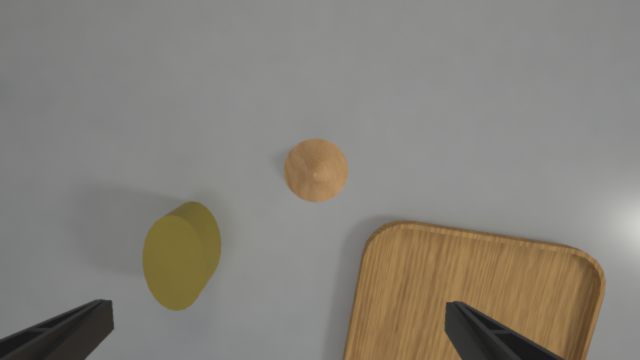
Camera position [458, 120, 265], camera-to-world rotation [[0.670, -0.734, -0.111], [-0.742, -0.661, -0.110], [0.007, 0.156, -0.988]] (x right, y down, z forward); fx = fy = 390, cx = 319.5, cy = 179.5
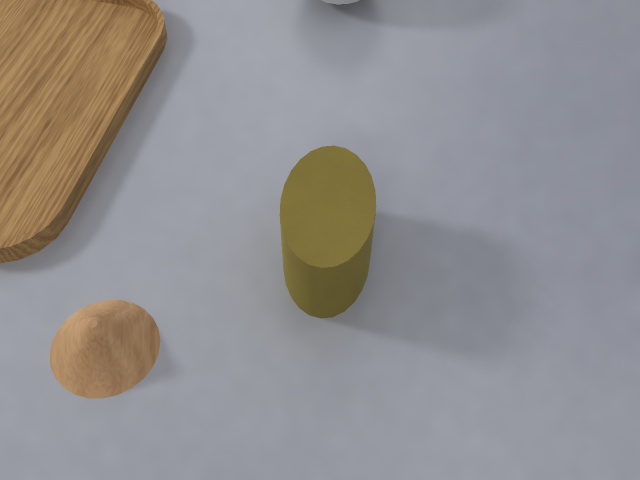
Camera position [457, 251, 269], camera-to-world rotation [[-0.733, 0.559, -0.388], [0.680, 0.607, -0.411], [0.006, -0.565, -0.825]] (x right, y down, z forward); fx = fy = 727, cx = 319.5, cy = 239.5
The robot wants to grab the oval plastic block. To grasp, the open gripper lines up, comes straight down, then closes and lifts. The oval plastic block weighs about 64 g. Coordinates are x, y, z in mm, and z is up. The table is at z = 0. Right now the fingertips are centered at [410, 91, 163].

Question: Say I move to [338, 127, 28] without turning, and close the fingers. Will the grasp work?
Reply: Yes

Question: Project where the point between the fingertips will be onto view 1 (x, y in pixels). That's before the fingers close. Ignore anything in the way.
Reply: [181, 254]

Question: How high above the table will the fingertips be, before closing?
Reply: 28 mm
